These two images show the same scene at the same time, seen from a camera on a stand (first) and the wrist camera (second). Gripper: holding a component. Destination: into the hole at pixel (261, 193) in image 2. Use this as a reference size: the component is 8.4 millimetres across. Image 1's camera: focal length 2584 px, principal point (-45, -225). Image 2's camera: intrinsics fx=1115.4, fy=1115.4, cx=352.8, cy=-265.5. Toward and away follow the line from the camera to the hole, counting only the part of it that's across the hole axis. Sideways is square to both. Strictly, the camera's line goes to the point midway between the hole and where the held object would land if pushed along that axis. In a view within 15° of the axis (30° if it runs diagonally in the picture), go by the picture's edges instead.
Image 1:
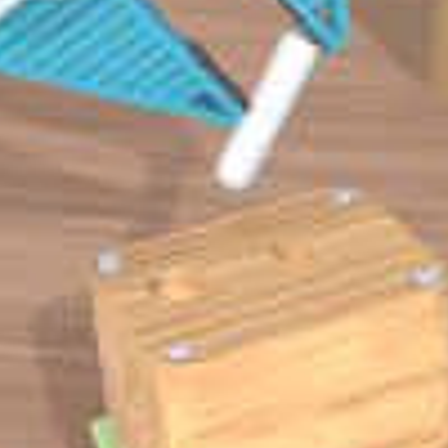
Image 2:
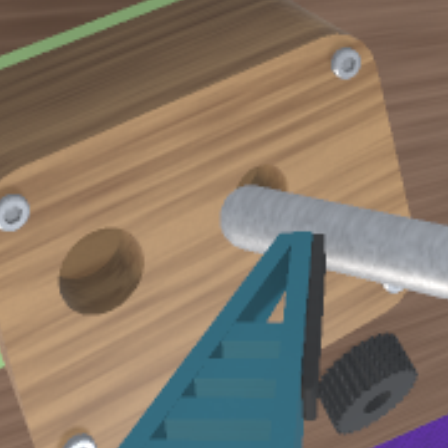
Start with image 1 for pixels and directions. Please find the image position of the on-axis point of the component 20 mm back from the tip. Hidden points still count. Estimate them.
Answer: (268, 106)
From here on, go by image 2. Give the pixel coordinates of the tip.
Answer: (225, 211)
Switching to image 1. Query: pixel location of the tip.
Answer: (227, 186)
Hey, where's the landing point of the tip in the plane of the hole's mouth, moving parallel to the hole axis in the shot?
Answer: (234, 245)
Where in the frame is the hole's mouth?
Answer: (293, 250)
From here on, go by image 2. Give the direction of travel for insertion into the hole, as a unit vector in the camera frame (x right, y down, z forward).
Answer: [-0.47, -0.03, 0.88]
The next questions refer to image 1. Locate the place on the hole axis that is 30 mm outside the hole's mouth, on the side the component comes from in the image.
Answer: (279, 124)
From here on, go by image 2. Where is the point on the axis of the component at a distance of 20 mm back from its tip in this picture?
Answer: (347, 239)
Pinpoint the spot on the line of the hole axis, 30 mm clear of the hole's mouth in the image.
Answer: (348, 280)
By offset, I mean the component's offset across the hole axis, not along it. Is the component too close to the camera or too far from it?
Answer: Too close
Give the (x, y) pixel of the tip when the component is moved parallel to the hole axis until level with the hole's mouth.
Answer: (191, 173)
